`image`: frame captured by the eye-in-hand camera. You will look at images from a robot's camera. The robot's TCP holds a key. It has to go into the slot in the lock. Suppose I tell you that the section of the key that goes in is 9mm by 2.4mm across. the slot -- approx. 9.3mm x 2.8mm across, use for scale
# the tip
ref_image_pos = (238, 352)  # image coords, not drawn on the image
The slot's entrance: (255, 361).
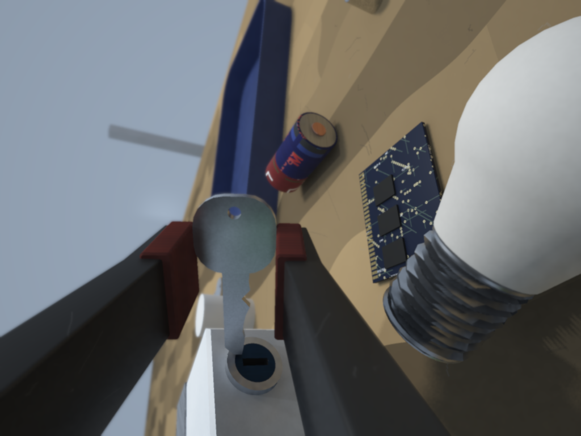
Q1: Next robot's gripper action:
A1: Tilt the key's tail end 21° right and 9° toward the camera, pivoting on its tip. Turn it 15° counterclockwise, as seen from its tail end. Move the key 6.9 mm right. Then guide it straight in.
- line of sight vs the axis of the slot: 36°
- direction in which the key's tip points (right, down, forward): [-0.03, 0.95, 0.32]
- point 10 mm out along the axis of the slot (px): (263, 344)
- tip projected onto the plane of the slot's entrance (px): (237, 353)
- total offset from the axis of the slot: 6.9 mm
